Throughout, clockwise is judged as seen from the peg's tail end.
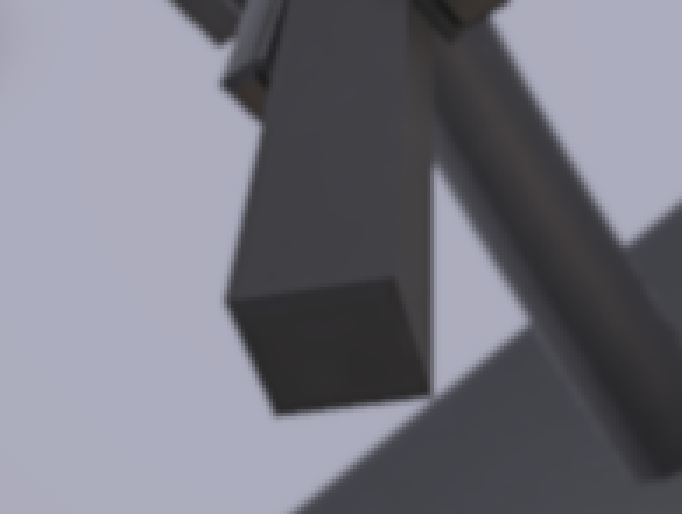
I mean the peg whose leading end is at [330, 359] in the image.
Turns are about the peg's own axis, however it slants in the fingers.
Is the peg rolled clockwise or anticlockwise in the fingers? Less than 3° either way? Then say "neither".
Anticlockwise
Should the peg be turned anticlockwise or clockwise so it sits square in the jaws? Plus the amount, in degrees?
Clockwise, 25.6°
